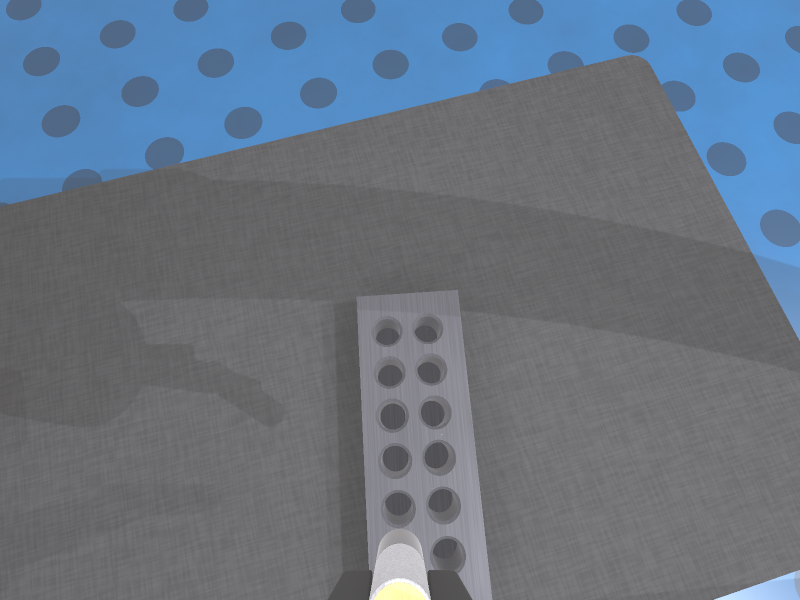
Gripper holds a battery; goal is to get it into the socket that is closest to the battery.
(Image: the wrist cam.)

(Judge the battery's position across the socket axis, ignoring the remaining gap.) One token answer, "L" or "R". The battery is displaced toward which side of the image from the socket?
R
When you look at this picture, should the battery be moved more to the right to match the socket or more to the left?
left
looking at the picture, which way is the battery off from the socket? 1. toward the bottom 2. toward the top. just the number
2
